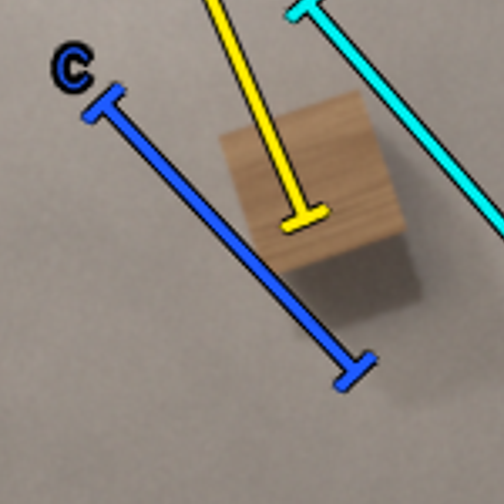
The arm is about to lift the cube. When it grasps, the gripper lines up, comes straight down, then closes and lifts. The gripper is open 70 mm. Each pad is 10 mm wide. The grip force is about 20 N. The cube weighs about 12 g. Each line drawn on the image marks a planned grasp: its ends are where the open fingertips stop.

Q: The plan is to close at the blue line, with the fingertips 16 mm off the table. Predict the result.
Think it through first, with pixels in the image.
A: Open fingertips: (103, 103) and (355, 371)
Way in: clear.
The fingers overlap it by 11 mm from their tips.
They meet a corner or a slope.
That's too steep for friction to hold.
Answer: It slips out as the fingers close.
